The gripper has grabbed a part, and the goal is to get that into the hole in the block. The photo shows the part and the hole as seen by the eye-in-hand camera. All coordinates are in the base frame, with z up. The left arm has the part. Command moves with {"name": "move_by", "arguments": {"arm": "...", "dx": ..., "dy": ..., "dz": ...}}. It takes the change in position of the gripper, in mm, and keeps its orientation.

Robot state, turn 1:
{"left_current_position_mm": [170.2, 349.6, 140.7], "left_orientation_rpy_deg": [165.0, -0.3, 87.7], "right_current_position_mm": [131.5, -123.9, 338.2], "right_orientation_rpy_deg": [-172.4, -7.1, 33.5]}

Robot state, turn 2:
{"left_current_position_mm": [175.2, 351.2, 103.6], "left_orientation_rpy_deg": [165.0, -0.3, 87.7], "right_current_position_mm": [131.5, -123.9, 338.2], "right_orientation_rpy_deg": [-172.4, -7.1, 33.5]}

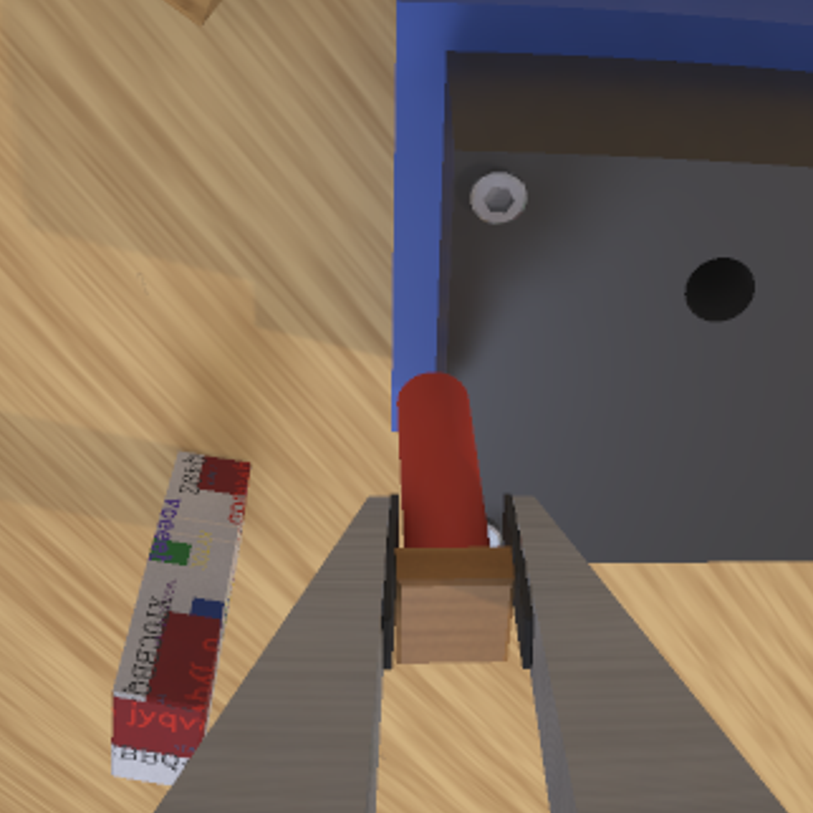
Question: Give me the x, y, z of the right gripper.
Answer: [131.5, -123.9, 338.2]
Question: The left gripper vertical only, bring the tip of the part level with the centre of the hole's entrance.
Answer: {"name": "move_by", "arguments": {"arm": "left", "dx": 0.0, "dy": 0.0, "dz": -7.2}}
